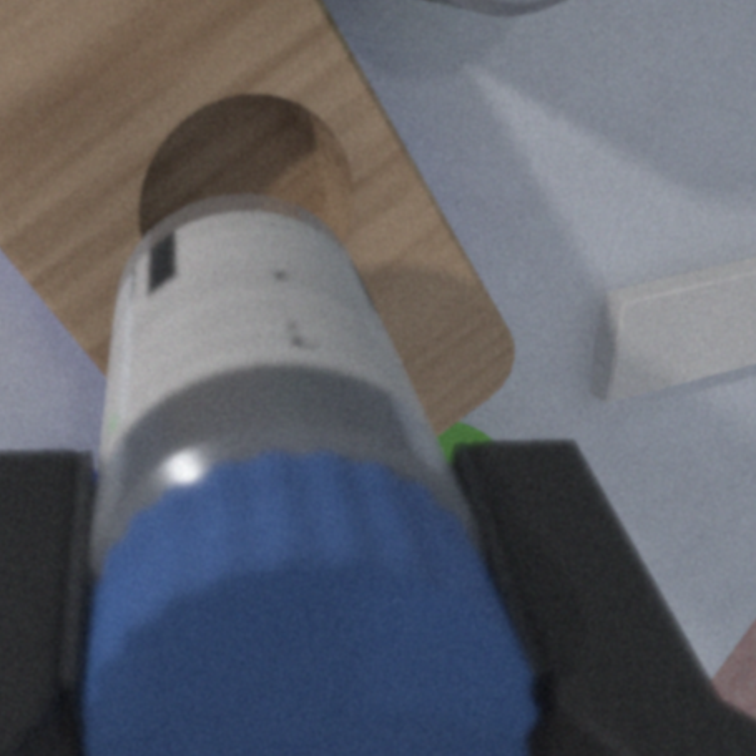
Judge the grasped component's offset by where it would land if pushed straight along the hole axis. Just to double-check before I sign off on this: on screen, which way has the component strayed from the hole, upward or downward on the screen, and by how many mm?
Downward, 8.4 mm
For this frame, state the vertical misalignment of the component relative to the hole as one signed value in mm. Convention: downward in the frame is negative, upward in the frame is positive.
-8.4 mm
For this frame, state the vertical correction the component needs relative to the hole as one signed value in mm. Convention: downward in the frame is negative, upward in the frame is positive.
+8.4 mm
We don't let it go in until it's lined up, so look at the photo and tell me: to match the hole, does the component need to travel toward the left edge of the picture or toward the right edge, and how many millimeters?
Toward the right edge, 7.2 mm
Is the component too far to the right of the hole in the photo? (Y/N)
N
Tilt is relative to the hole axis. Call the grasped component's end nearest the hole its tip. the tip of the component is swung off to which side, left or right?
right
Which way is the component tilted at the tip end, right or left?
Right
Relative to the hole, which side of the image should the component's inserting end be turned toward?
Left
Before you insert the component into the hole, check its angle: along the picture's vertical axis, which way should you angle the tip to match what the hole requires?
Down
